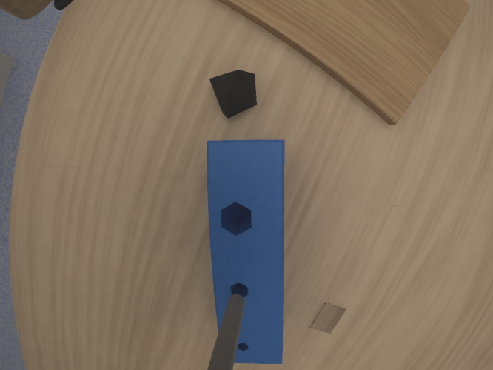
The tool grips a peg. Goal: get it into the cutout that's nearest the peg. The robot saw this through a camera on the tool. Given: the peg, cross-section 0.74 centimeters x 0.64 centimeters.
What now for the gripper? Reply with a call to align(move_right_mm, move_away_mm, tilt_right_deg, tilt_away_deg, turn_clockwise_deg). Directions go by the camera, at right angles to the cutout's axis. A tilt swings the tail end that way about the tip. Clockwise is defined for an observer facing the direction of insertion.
align(-0.1, -0.3, 0, 0, 0)
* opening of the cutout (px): [239, 291]
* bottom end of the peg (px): [237, 300]
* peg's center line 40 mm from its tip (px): [221, 367]
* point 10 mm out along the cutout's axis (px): [236, 302]
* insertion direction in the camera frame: [0.00, -0.11, 0.99]
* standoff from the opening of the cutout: 7.9 mm
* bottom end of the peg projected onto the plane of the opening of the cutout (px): [239, 291]
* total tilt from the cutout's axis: 0°
